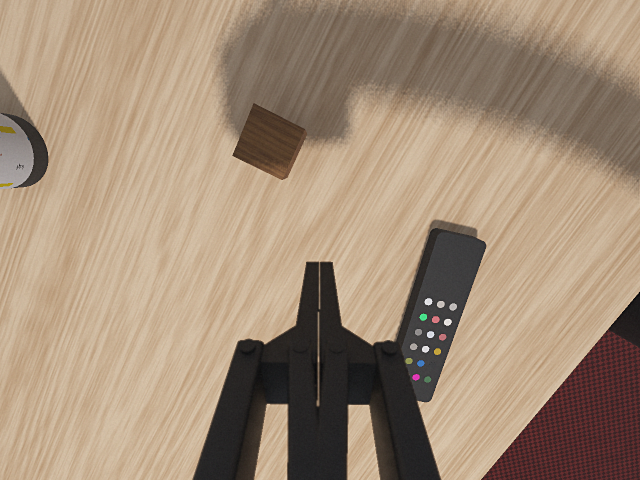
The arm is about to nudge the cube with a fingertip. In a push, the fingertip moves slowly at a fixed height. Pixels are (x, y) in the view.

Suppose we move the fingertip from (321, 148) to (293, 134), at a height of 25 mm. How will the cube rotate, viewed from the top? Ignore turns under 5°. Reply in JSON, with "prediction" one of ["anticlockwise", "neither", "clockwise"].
{"prediction": "anticlockwise"}
